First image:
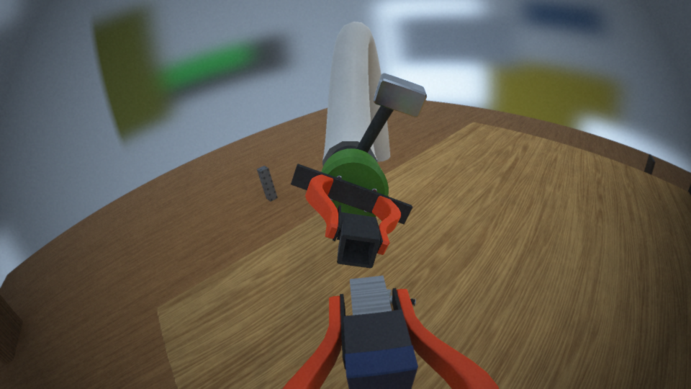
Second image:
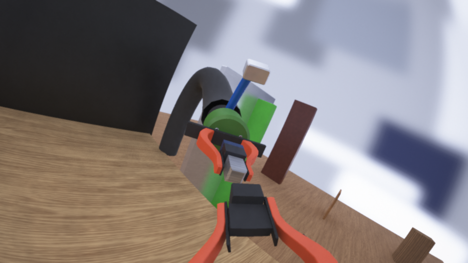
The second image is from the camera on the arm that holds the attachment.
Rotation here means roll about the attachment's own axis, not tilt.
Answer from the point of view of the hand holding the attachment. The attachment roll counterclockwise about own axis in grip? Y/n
No
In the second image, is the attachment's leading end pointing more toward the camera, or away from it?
Away
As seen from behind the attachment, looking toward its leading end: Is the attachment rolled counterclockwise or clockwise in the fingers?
Clockwise
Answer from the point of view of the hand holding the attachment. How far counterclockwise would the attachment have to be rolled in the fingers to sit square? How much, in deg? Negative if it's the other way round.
+12
